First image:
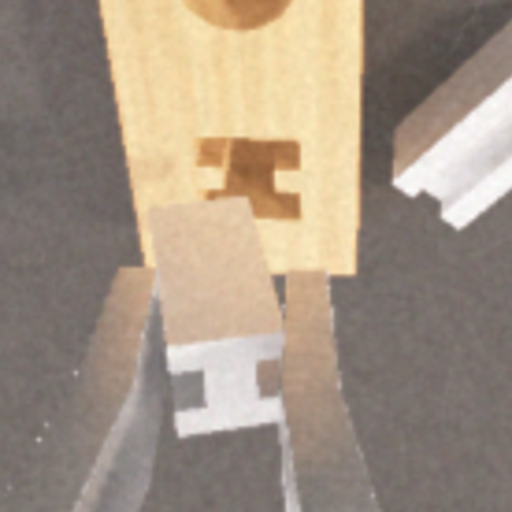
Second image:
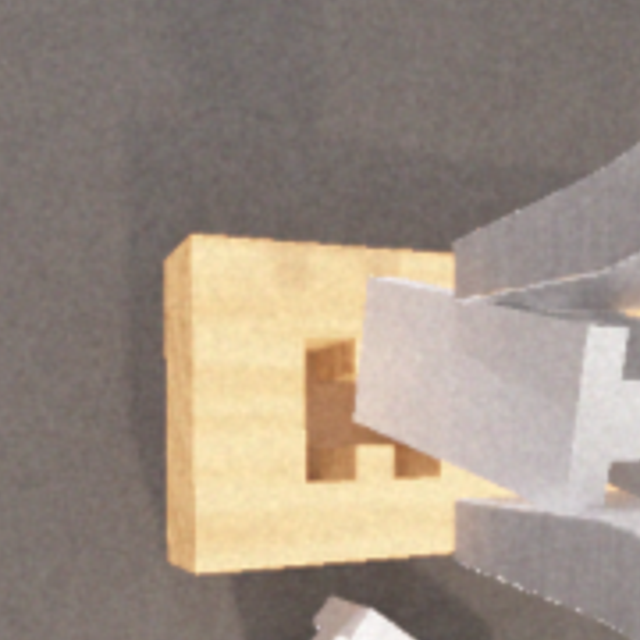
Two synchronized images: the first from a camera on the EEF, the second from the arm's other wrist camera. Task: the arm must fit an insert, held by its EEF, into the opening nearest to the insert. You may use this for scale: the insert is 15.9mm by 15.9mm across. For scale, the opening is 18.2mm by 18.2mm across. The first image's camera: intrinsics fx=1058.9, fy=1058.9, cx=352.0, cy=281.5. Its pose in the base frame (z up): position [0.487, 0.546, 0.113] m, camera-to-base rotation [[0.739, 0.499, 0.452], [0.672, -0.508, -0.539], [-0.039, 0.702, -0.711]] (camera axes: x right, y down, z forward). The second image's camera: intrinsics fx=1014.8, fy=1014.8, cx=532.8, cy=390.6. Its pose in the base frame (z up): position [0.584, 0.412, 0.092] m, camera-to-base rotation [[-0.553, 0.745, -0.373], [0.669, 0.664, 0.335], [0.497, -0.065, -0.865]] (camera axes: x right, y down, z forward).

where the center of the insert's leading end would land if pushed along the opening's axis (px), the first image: (215, 179)
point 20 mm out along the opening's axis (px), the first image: (235, 258)
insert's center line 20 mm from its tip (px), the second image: (530, 384)
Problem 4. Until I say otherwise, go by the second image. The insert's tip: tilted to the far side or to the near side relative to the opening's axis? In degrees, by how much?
6.4 degrees to the near side
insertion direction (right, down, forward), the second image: [-0.50, 0.06, 0.87]
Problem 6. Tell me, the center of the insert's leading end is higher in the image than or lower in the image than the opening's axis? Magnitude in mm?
6 mm higher
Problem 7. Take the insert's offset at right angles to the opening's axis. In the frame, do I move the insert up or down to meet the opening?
down
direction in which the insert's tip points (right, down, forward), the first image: [-0.22, -0.57, 0.79]
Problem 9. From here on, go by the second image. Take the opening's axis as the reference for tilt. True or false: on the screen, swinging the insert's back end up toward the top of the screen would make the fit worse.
False
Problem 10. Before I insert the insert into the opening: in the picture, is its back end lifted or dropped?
Dropped
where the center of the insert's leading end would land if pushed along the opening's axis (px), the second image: (371, 363)
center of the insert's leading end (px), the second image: (422, 350)
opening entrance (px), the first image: (248, 179)
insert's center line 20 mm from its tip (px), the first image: (216, 315)
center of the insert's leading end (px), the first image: (201, 243)
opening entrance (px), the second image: (374, 409)
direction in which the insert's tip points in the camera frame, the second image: [-0.62, -0.20, 0.76]
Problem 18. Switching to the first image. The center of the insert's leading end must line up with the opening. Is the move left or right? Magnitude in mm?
6 mm right
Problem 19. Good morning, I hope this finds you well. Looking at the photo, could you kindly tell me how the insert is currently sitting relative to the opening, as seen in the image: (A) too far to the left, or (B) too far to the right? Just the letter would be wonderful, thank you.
A
